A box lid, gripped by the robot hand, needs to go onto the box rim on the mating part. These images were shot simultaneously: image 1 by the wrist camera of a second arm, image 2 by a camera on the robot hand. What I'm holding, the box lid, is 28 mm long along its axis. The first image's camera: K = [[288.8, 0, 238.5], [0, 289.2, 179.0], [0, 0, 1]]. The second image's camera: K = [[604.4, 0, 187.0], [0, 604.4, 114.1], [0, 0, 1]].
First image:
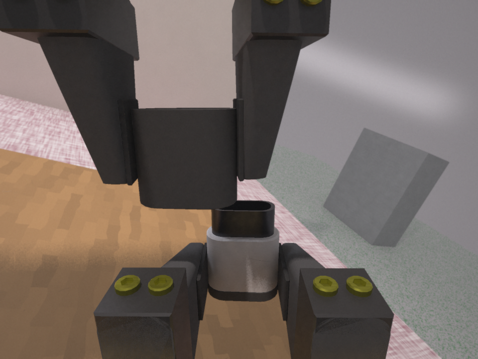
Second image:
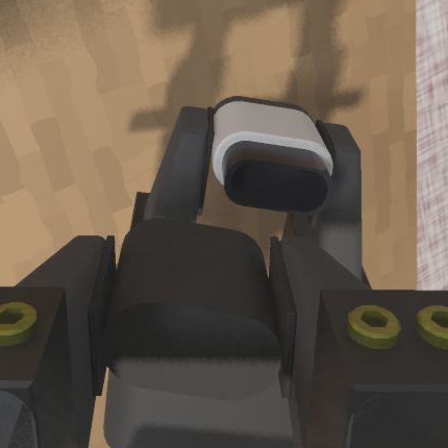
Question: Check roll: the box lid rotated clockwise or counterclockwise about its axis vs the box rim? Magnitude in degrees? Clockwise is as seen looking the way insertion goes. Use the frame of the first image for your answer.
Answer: clockwise, 1.5°

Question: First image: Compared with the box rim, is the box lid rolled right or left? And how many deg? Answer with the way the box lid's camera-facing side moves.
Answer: left, 1.5°

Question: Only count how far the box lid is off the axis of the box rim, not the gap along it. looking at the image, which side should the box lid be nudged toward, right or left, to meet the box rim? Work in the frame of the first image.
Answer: right

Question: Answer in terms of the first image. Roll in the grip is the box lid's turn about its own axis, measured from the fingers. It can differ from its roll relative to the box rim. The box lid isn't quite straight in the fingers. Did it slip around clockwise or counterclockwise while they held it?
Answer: It slipped around clockwise, 10.5 degrees.

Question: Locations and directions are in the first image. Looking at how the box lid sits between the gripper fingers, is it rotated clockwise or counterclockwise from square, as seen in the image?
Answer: Clockwise

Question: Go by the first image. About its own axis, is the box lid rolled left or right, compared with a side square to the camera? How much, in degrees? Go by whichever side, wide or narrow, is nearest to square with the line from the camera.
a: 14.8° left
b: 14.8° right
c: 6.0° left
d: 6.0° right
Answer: a

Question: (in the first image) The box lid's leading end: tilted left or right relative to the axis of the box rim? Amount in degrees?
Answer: right, 0.2°

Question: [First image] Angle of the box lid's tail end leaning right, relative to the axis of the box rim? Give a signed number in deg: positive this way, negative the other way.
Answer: -0.2

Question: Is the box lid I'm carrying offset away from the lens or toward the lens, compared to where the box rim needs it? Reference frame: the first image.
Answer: It's offset toward the lens.

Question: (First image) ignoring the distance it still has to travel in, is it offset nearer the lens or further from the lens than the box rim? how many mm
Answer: nearer the lens, 13.5 mm
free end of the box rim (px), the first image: (242, 205)
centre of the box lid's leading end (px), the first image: (189, 199)
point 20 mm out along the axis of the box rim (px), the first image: (243, 152)
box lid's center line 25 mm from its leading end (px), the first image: (184, 118)
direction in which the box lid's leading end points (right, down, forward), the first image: [0.01, 0.96, 0.27]
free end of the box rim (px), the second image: (279, 187)
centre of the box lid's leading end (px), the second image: (192, 259)
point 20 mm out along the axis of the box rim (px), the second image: (294, 237)
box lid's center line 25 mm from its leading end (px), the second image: (191, 341)
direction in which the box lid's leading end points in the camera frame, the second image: [0.01, -0.34, 0.94]
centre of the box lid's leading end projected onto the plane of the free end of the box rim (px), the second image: (192, 239)
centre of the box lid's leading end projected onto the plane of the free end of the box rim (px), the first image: (190, 222)

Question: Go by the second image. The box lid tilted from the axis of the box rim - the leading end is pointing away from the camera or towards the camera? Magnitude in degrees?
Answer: away, 0.4°

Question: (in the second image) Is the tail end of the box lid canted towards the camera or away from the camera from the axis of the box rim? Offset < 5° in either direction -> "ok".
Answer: ok
